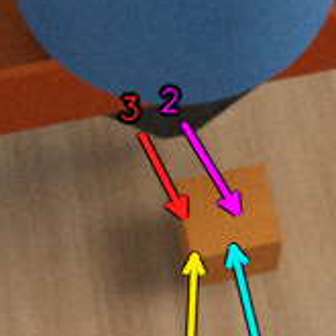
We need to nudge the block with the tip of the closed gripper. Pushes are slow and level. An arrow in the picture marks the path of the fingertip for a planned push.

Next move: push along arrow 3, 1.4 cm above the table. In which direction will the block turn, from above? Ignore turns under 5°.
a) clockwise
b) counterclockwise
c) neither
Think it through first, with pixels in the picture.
The push goes from (141, 134) to (183, 215).
In the picture, it goes mostly down.
The center of mass is at (227, 226).
The push's line passes left of the center of mass.
Pushing down, left of the center of mass, turns it counterclockwise.
Answer: b
